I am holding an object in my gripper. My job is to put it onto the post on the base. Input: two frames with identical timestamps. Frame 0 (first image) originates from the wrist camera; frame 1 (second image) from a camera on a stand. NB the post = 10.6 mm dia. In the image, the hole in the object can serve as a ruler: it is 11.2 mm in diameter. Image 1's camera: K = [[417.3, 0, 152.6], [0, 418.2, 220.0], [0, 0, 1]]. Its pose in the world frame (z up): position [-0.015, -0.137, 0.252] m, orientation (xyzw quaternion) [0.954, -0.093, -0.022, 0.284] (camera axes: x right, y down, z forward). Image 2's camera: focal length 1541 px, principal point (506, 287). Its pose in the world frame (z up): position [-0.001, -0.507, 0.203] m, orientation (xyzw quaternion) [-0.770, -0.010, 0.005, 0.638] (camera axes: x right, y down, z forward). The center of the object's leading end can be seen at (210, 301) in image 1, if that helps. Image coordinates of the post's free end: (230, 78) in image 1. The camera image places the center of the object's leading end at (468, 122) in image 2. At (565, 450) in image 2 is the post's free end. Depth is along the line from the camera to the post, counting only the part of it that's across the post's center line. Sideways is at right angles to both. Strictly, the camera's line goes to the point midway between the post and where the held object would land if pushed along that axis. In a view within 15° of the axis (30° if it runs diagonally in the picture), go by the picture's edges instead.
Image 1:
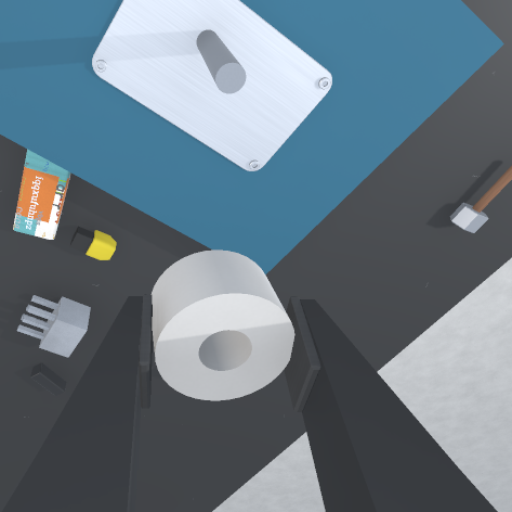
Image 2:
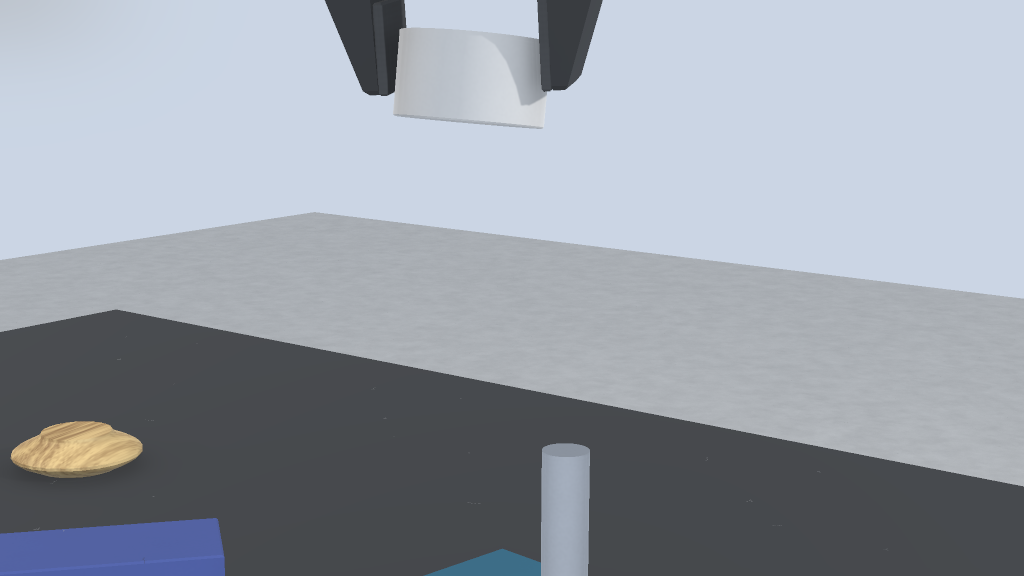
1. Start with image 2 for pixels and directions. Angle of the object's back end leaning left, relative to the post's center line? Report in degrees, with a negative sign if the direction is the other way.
-5

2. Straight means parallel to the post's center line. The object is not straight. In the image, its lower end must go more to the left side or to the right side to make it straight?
right

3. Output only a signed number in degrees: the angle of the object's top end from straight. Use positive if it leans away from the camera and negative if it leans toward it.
6

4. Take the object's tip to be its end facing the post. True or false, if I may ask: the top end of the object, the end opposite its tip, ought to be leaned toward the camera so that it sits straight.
True

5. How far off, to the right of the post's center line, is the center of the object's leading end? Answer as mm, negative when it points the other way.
-21

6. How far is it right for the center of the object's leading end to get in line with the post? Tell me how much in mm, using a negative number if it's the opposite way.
21

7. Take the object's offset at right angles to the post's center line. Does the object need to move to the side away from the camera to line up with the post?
Yes

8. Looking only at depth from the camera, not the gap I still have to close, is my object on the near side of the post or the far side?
It's on the near side.
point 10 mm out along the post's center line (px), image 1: (235, 86)
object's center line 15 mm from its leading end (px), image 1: (223, 346)
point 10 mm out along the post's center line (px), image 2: (566, 406)
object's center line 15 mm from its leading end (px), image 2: (475, 44)
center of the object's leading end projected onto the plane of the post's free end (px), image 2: (468, 492)
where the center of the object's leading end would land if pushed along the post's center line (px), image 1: (186, 166)
